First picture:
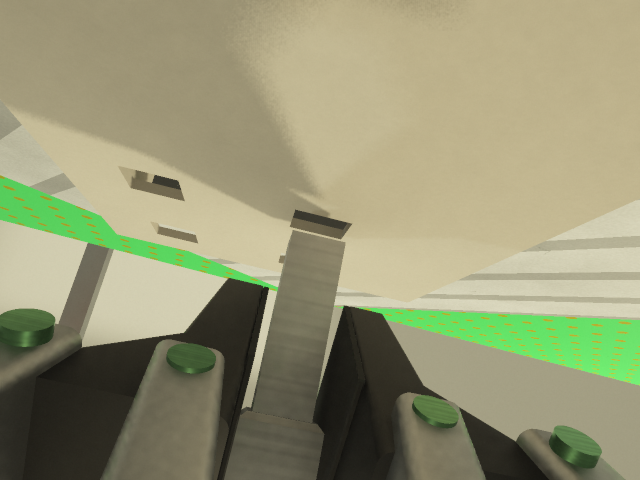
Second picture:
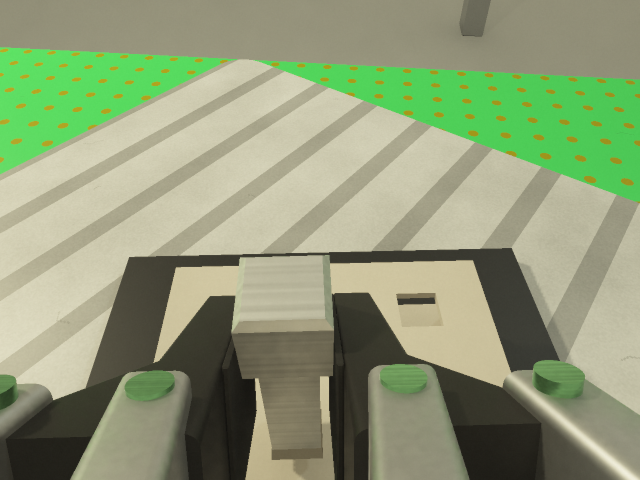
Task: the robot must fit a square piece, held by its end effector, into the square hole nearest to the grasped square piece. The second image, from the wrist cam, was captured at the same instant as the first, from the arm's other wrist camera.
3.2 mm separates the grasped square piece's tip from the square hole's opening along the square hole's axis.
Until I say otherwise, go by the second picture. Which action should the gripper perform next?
It's lined up and straight, so push it straight in.
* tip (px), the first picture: (315, 243)
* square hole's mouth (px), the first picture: (319, 225)
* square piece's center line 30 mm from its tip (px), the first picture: (276, 430)
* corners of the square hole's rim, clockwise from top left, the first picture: (295, 209), (352, 223), (341, 239), (289, 226)
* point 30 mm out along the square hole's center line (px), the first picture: (280, 408)
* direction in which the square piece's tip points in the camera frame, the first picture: [0.19, -0.94, 0.30]
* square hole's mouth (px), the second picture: (297, 433)
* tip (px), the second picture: (296, 425)
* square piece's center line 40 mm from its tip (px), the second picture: (283, 289)
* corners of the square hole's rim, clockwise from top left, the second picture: (273, 410), (321, 409), (323, 458), (271, 460)
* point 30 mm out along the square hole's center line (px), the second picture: (290, 347)
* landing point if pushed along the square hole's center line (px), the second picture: (297, 432)
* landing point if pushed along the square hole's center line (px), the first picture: (319, 225)
